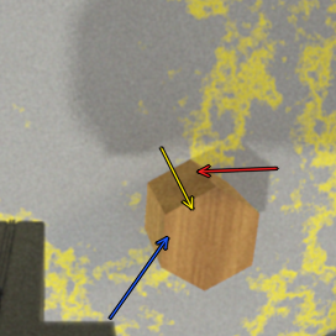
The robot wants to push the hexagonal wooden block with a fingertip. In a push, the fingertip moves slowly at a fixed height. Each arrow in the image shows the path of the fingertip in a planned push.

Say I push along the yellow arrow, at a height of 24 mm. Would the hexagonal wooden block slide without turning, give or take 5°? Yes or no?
Yes
